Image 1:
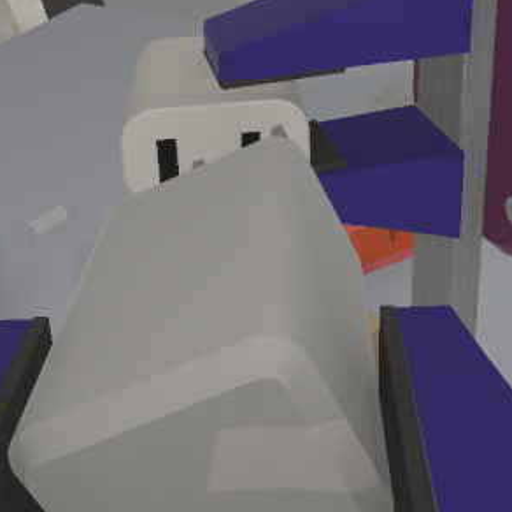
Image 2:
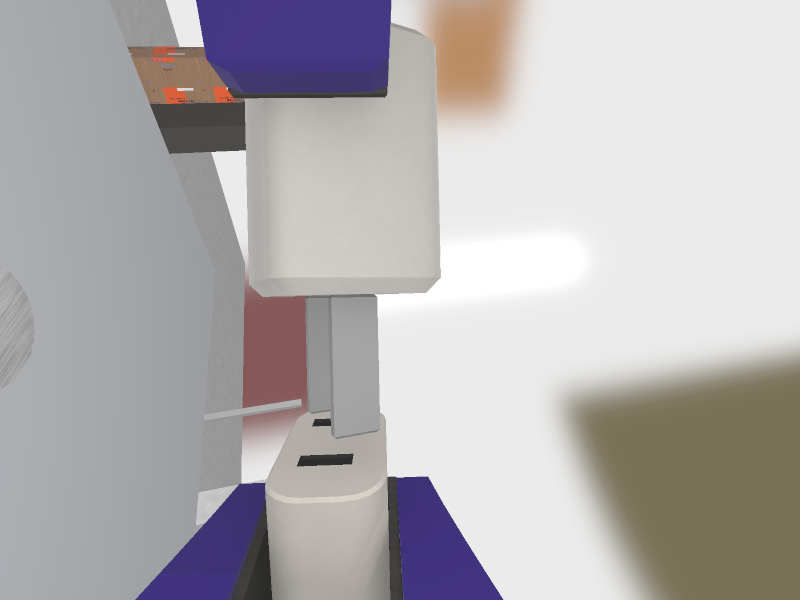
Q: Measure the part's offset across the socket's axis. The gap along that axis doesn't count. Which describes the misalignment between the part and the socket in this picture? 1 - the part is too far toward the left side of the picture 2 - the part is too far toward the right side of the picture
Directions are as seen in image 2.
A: 2
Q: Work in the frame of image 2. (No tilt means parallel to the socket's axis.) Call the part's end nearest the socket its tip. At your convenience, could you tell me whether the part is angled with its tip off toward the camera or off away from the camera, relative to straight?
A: Toward
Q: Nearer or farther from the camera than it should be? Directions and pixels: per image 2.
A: nearer
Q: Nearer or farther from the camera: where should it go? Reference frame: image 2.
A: farther
